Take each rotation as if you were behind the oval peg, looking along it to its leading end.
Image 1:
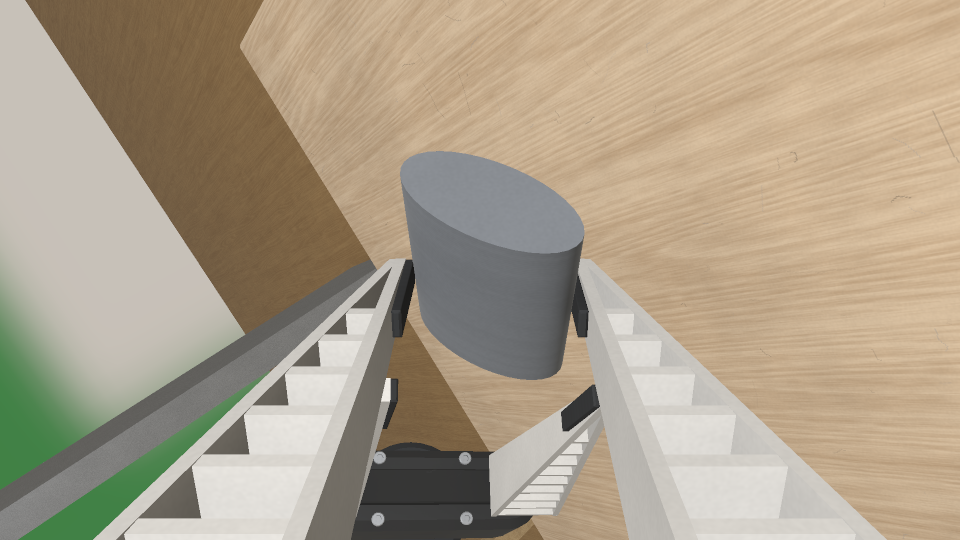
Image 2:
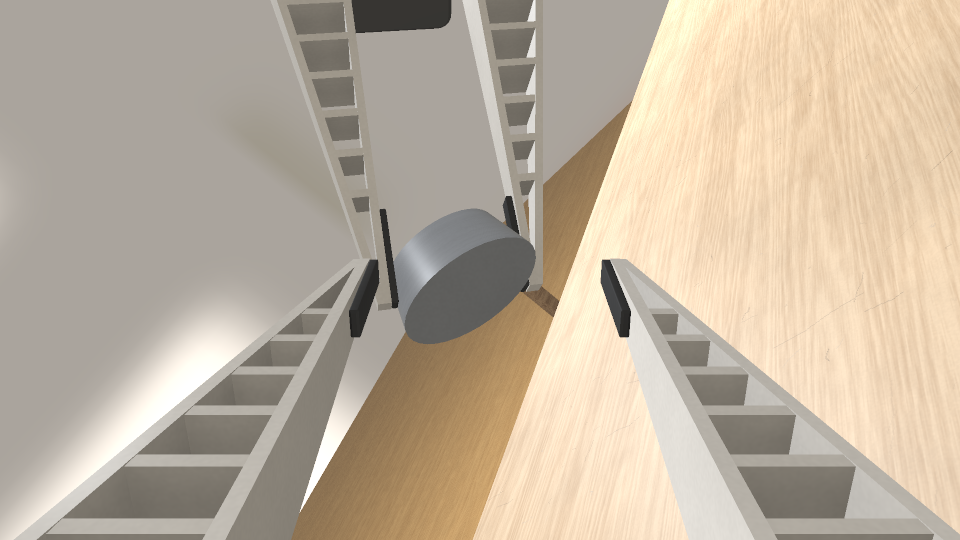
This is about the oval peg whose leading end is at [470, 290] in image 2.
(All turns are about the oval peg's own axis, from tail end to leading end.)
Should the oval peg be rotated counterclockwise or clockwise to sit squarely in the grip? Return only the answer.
counterclockwise

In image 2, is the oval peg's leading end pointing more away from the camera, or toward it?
toward

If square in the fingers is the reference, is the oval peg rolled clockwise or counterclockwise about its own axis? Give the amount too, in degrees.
30.1° clockwise
